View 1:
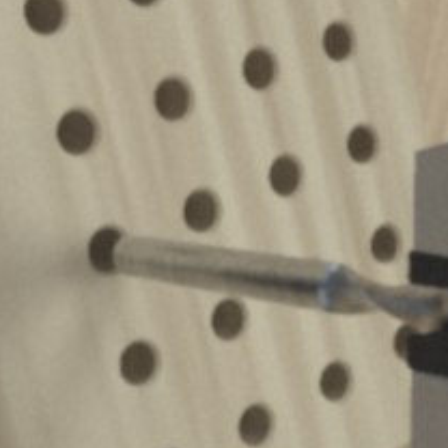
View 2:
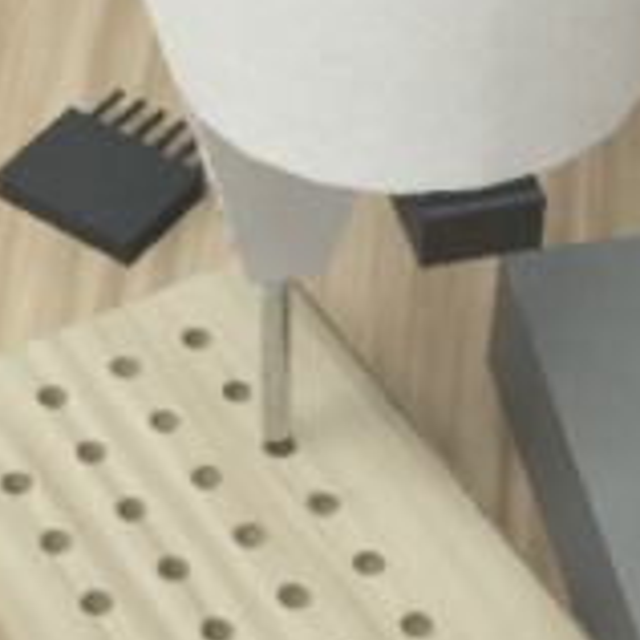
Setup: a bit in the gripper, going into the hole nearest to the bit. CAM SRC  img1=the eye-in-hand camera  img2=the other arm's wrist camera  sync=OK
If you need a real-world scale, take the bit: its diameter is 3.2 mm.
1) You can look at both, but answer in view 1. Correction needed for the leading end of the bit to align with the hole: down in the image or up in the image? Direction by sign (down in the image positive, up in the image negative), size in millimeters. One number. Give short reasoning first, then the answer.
Leading end at (128, 254), hole at (109, 250)
Gap along the axis ≈ 1.8 mm
Pushed straight in, it lands at (115, 253)
Its miss has a component of 3.2 px down in the image
Scale that way ≈ 12.92 px/mm
Offset = 3.2 / 12.92 = 0.2 mm
So: -0.2

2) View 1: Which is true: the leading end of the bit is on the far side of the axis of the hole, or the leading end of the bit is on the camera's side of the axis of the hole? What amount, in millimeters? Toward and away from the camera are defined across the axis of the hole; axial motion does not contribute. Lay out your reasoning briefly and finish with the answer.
View 1: leading end at (128, 254), hole at (109, 250)
View 2: leading end at (275, 432), hole at (280, 444)
Let g be the gap along the axis, d the offset away from view 1's camera, and s the offset downward in view 1
s ≈ 0.2 mm
In view 1 it looks 1.4 mm out along the axis: 0.55 g + 0.84 d = 1.4
In view 2 it looks 1.3 mm out along the axis: 0.66 g - 0.12 d + 0.75 s = 1.3
Solving: g = 1.8 mm, d = 0.5 mm
So: far side, 0.5 mm

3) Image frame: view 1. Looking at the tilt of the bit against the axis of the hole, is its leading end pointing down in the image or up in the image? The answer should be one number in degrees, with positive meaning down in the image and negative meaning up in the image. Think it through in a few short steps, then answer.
Leading end at (128, 254)
30 mm back along its center line: (422, 302)
If it were straight, that would be at (417, 279)
The difference has a component of 22.6 px down in the image
At about 17.3 px/mm, that's 22.6 / 17.3 = 1.3 mm
Its tail end leans asin(1.3 / 30) = 2° that way, so its leading end points up in the image
So: -2
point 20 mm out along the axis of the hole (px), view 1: (277, 263)
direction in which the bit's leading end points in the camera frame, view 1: [-0.59, -0.03, 0.81]
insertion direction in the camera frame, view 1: [-0.57, 0.01, 0.82]
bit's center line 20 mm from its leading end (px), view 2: (275, 304)
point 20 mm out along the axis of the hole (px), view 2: (285, 322)
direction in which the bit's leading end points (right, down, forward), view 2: [0.05, 0.76, 0.65]
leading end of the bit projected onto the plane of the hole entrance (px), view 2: (274, 443)

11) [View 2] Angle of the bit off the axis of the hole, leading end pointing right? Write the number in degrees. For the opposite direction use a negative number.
1

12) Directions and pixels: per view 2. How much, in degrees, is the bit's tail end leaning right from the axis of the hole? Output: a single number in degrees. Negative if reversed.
-1
